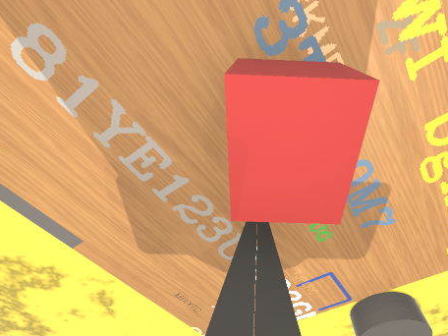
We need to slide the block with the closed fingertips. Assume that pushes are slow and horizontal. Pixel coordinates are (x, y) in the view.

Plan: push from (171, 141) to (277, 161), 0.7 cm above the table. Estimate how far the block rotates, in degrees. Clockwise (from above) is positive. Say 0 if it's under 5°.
-27
